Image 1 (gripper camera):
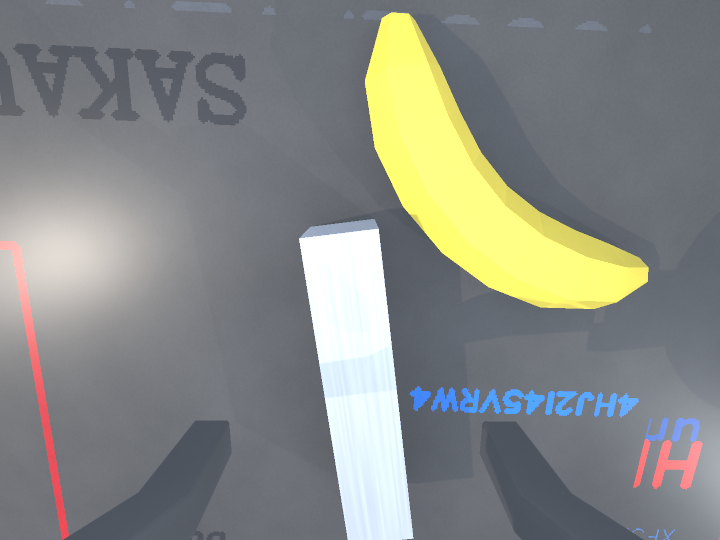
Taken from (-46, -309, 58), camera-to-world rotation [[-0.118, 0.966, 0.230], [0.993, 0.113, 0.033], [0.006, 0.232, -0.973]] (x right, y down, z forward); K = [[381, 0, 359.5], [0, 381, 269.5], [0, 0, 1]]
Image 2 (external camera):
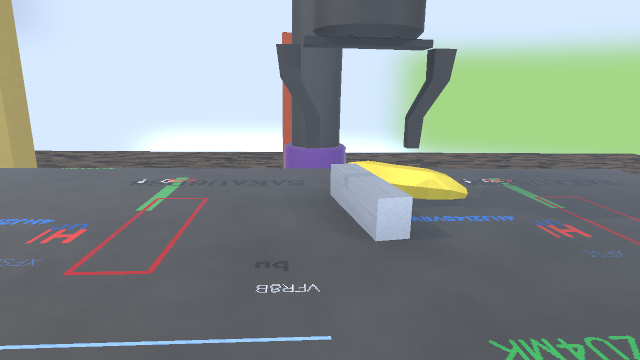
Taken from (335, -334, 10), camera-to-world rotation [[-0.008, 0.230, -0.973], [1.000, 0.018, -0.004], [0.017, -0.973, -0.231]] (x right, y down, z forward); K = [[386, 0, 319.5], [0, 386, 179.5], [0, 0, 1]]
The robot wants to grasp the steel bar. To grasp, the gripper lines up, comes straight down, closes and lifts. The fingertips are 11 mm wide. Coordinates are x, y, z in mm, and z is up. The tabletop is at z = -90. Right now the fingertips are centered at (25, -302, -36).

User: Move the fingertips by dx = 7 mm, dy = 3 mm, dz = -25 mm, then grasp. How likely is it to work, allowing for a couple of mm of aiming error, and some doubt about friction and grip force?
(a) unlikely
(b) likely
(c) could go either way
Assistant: c

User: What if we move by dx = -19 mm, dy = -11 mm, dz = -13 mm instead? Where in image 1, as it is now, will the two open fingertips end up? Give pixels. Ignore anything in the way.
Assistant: (211, 353) and (444, 354)

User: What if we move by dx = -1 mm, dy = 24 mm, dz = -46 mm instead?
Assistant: (326, 365) and (502, 366)
